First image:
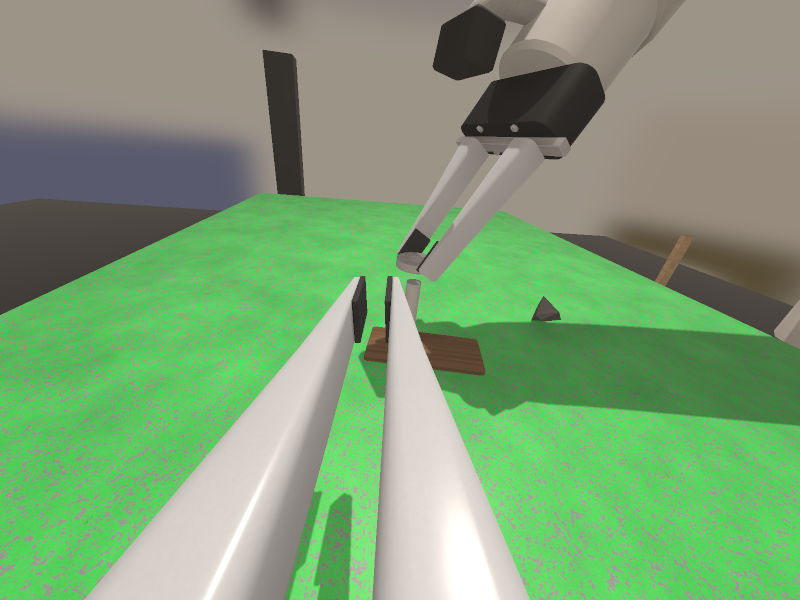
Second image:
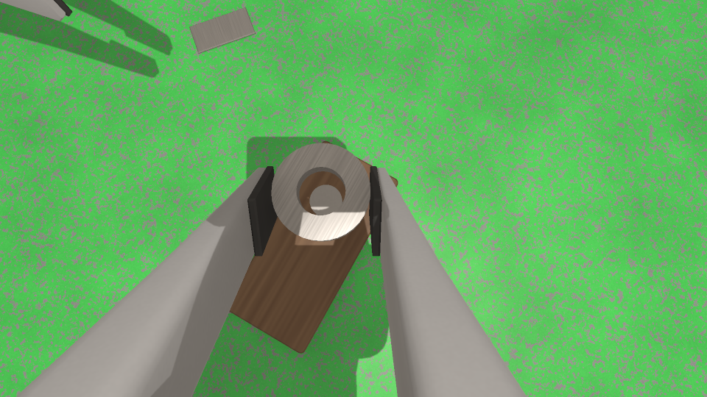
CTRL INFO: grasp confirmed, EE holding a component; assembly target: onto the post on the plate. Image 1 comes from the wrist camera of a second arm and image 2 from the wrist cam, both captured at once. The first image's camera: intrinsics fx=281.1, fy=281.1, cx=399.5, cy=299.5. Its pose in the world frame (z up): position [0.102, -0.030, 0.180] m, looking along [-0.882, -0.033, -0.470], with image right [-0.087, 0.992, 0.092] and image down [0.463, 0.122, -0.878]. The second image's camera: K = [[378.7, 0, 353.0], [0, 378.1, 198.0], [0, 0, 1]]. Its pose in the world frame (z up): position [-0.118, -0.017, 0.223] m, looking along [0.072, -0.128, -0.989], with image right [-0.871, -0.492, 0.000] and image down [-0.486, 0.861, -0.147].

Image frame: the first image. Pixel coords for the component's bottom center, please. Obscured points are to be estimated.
x=415, y=266
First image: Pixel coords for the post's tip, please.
x=413, y=281
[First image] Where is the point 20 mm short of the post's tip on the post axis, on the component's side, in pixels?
x=417, y=257
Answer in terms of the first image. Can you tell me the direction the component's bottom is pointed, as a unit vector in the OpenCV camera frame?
[-0.09, 0.88, 0.47]
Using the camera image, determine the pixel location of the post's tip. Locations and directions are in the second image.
x=325, y=200
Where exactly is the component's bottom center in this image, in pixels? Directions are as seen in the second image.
x=322, y=194
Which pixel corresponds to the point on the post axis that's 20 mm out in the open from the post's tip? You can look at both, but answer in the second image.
x=321, y=191
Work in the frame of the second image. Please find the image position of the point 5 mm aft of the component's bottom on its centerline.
x=321, y=191
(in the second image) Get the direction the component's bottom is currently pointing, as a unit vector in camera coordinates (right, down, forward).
[0.00, 0.15, 0.99]
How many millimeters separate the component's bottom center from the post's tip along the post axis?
12.8 mm
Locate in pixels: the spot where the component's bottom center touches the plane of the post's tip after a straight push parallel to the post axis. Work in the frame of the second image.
x=325, y=199
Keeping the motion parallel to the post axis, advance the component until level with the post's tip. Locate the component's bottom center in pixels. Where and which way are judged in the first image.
x=413, y=281
